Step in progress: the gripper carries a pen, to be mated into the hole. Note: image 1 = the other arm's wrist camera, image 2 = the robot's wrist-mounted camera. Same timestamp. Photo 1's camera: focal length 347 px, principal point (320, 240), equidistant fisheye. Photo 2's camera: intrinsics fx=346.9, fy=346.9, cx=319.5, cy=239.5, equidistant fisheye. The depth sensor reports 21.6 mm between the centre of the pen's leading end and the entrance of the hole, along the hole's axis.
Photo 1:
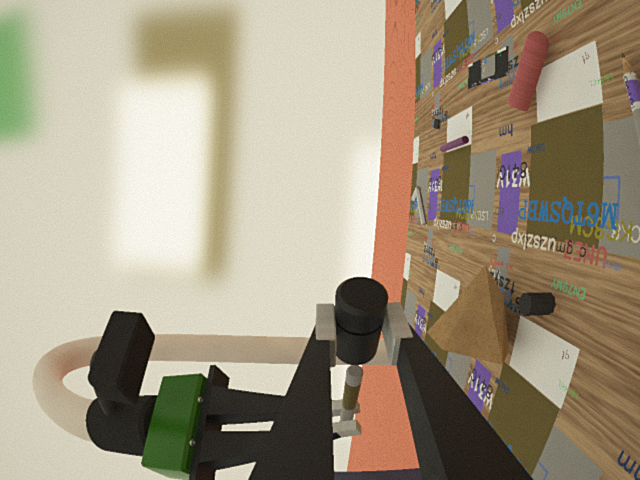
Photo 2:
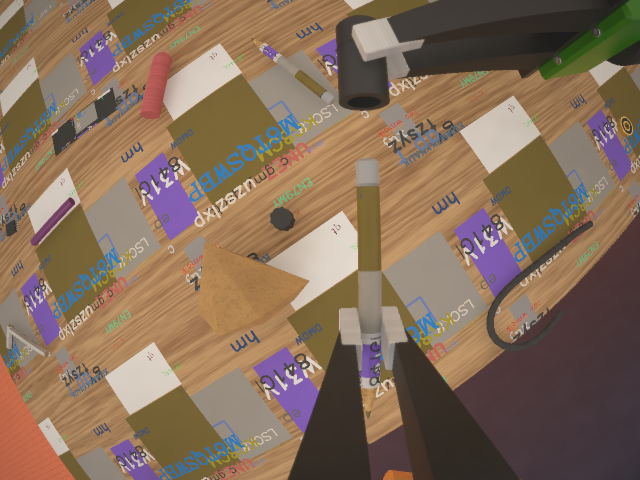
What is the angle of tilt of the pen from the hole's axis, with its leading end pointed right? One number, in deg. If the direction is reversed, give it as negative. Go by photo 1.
0
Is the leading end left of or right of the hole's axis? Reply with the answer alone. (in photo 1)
Right
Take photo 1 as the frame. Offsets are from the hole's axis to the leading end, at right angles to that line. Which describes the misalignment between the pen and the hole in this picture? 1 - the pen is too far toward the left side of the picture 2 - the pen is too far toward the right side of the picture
2
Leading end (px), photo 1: (355, 370)
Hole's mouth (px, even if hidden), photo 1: (355, 346)
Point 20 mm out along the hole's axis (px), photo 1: (351, 369)
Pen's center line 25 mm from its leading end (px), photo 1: (351, 392)
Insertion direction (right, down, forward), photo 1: [0.00, -0.77, -0.64]
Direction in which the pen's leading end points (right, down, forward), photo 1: [0.00, -0.77, -0.64]
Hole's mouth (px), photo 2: (364, 102)
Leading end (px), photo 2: (366, 159)
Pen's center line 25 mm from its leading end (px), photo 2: (369, 229)
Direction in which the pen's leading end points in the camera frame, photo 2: [-0.02, -1.00, -0.03]
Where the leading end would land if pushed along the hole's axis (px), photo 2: (364, 103)
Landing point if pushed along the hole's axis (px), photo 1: (358, 346)
